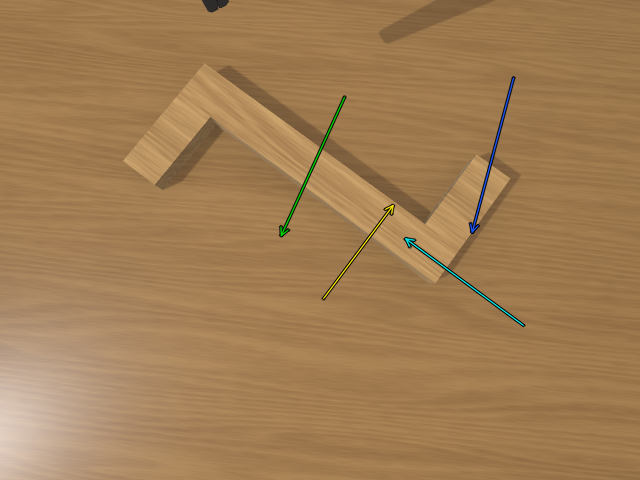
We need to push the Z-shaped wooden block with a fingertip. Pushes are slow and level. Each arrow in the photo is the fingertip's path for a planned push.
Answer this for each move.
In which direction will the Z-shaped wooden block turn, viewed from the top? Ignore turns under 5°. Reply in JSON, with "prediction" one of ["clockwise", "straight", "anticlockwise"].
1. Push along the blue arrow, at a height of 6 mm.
{"prediction": "clockwise"}
